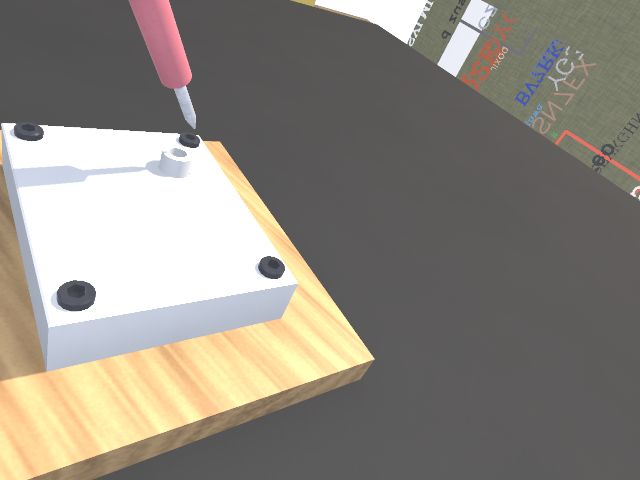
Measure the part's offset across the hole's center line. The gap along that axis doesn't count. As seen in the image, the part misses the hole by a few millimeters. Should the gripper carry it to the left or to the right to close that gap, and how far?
To the left, 2.8 mm
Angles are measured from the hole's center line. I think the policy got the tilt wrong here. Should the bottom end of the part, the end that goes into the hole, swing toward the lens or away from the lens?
toward
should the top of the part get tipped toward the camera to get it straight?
no
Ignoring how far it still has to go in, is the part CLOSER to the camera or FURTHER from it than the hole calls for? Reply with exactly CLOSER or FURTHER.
FURTHER
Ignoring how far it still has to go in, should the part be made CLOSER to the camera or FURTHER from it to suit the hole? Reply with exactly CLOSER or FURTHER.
CLOSER
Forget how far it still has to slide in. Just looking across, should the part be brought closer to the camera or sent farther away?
closer
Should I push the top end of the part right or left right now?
Right
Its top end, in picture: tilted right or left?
left
